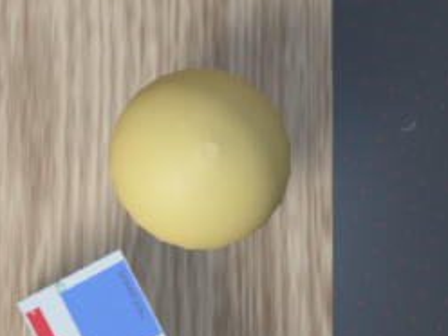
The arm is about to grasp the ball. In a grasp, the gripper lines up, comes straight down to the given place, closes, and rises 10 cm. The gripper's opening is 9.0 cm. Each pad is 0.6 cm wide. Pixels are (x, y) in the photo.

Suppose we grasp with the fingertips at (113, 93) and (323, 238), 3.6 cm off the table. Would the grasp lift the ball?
Yes.
